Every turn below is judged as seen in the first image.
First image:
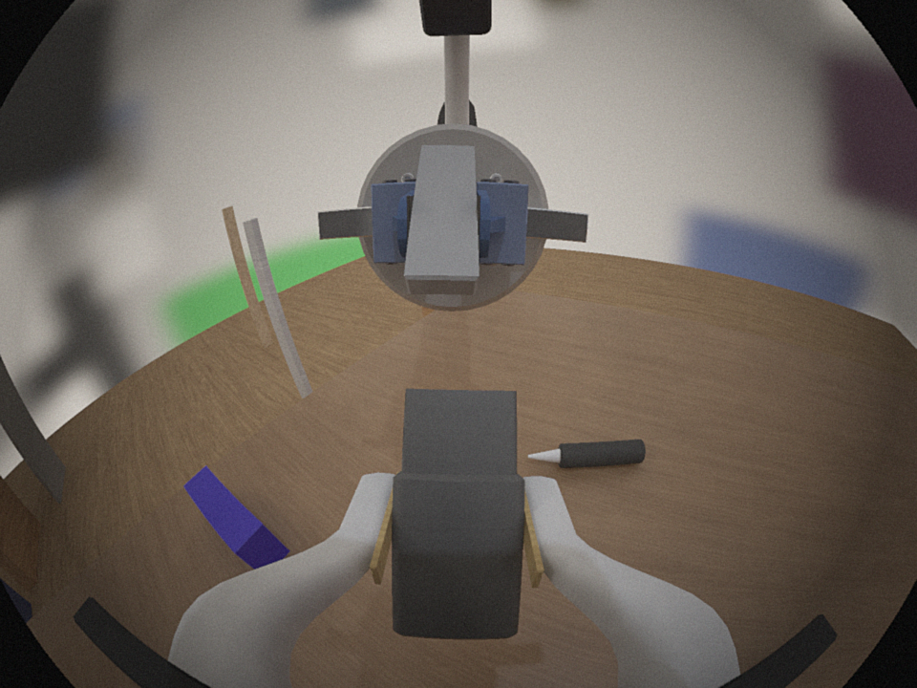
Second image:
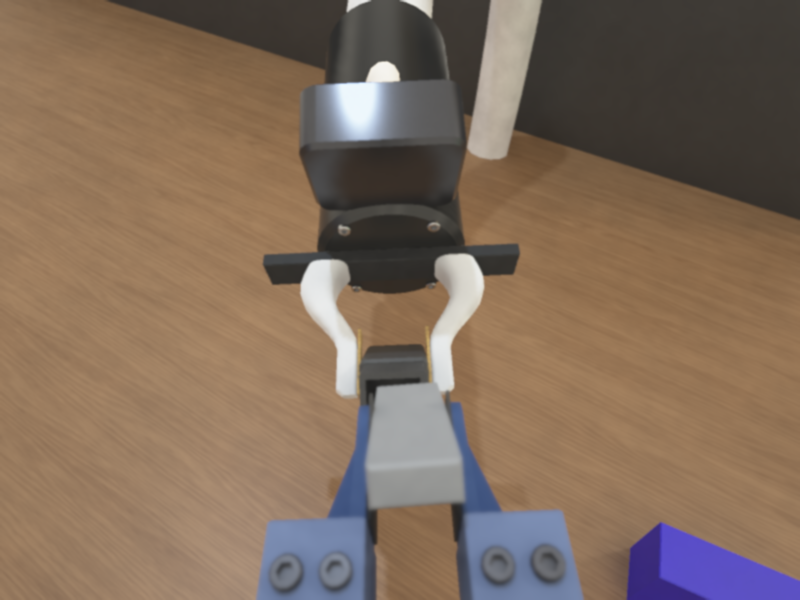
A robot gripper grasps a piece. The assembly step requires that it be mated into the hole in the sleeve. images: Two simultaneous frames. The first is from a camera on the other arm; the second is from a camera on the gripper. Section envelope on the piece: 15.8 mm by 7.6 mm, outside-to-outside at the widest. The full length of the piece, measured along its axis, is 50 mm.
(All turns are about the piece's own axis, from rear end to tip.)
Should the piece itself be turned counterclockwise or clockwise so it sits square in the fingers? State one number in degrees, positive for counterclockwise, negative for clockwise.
2

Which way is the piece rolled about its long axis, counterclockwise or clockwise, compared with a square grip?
clockwise
